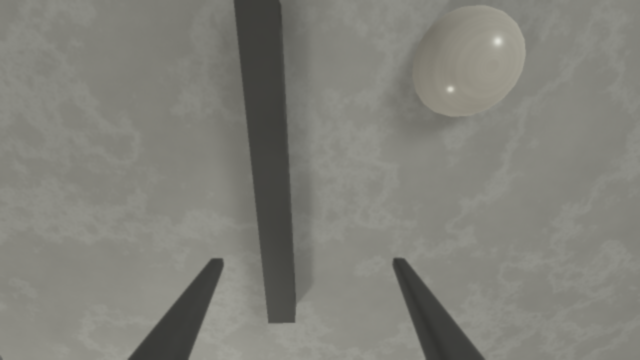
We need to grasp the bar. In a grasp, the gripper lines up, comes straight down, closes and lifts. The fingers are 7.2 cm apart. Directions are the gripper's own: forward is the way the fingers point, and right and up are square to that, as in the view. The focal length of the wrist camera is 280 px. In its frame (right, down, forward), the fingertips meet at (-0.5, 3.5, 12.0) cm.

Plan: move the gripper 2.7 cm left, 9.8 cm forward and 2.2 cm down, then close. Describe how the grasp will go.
It's held firmly, and lifts cleanly.

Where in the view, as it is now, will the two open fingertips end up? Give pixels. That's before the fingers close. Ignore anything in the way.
(228, 200) and (321, 200)
